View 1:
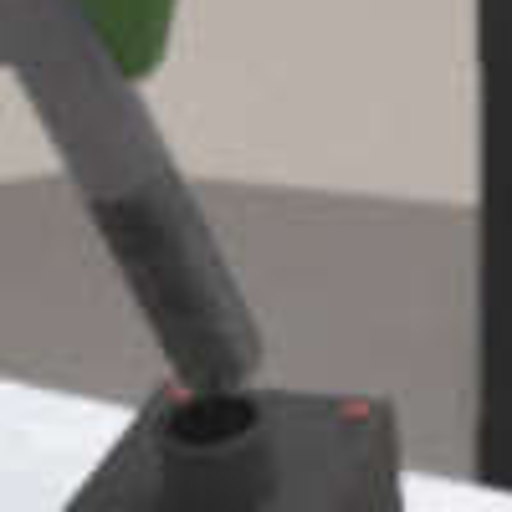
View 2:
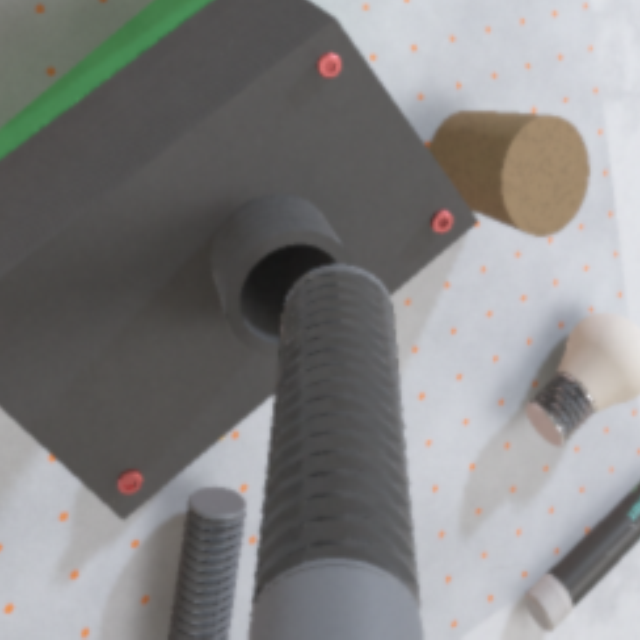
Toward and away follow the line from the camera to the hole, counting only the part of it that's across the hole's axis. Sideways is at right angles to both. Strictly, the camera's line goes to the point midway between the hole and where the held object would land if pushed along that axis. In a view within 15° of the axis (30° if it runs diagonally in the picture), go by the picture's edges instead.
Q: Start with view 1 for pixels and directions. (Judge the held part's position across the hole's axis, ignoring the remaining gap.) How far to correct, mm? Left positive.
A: 3 mm
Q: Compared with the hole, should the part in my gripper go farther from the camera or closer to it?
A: It should go closer to the camera.
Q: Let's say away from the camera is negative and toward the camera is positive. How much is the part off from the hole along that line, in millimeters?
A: -4 mm
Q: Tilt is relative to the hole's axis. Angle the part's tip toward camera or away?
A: toward
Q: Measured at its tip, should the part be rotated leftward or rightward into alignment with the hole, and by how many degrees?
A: Leftward, 13°
